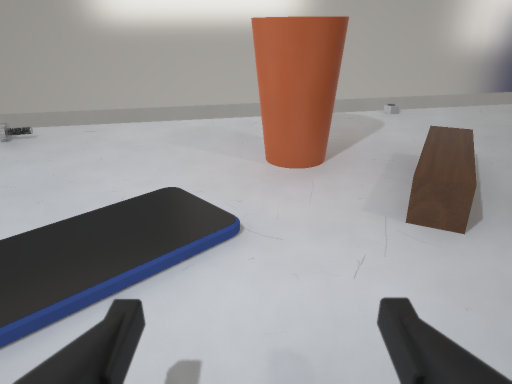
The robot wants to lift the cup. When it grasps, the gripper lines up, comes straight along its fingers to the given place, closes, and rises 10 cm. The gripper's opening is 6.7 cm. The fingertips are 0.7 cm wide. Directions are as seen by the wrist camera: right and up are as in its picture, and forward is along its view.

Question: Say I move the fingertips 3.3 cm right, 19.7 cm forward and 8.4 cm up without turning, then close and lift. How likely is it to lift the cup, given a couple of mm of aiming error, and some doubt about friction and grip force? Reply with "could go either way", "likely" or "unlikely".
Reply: unlikely

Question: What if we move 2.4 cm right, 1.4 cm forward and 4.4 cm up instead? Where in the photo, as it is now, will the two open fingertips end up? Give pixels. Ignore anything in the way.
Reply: [230, 163] and [439, 161]

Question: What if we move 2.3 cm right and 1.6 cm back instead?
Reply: [217, 333] and [491, 331]

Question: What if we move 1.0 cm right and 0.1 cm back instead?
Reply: [179, 313] and [415, 312]

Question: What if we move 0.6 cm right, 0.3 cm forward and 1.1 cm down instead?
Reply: [167, 345] and [395, 344]

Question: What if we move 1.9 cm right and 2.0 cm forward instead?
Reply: [216, 293] and [414, 292]

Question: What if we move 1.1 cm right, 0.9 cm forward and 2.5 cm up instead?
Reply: [186, 224] and [402, 222]

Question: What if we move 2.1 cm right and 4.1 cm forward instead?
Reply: [227, 279] and [397, 278]
